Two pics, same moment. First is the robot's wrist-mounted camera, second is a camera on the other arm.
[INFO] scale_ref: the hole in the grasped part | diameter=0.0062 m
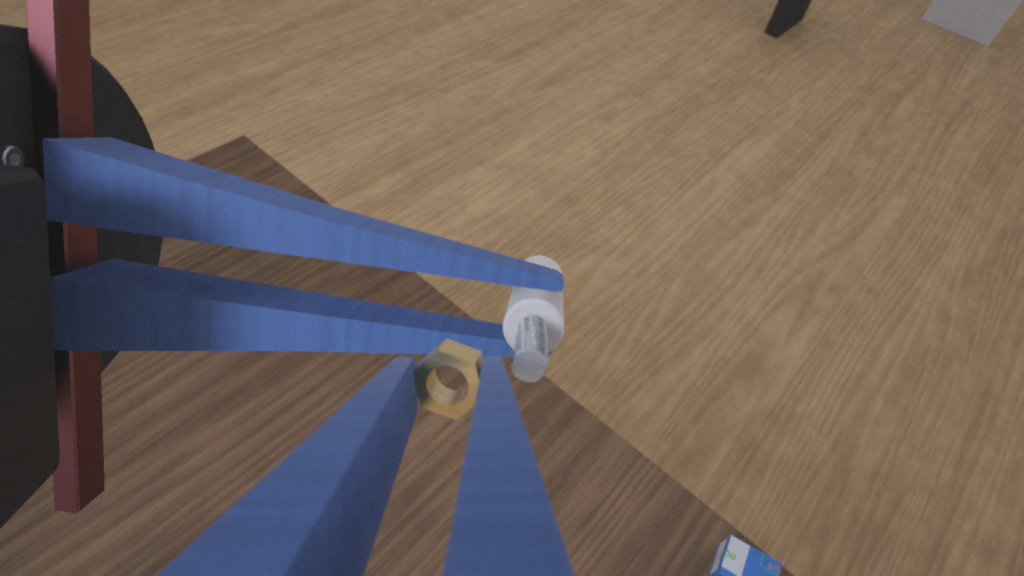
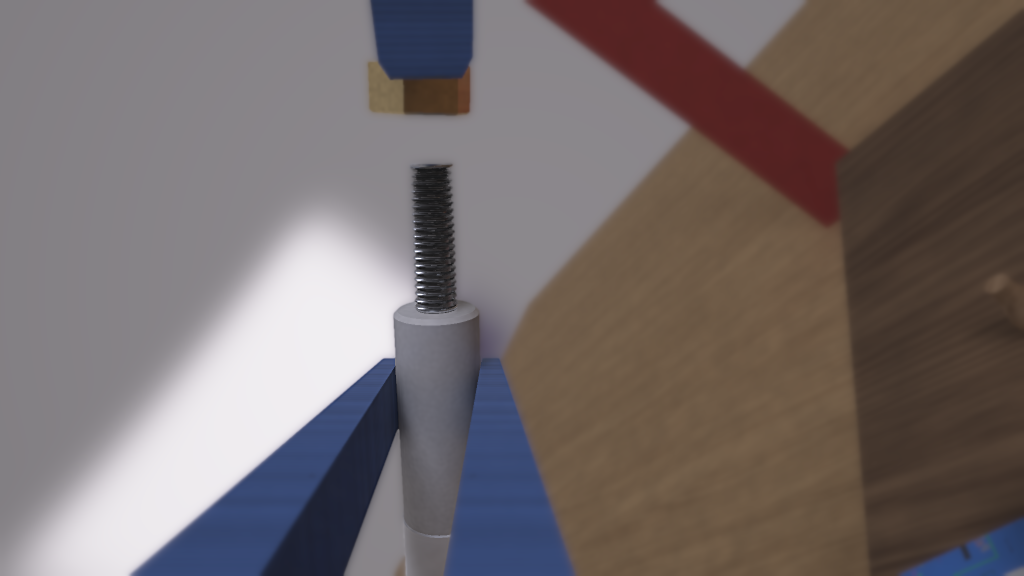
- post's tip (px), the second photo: (431, 163)

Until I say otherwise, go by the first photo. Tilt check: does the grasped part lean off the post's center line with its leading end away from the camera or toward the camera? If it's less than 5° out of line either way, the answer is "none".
none
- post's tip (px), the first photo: (529, 366)
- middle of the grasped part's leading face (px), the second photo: (421, 114)

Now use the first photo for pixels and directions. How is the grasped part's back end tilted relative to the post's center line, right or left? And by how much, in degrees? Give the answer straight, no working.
left, 3°

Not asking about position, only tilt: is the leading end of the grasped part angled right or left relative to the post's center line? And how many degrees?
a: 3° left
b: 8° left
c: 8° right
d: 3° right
d
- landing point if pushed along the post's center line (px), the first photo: (461, 358)
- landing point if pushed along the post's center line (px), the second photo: (423, 167)
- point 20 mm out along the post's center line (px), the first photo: (522, 423)
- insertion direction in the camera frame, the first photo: [0.07, -0.25, 0.97]
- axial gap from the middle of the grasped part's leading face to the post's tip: 5.7 mm
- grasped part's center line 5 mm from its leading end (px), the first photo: (447, 385)
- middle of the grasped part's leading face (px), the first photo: (455, 371)

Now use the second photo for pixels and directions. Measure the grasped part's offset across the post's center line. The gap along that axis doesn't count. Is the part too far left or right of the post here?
left

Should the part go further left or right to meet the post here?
right

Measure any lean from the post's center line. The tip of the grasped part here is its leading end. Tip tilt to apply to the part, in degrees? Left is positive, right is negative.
-2°

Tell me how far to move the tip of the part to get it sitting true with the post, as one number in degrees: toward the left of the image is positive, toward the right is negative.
-2°
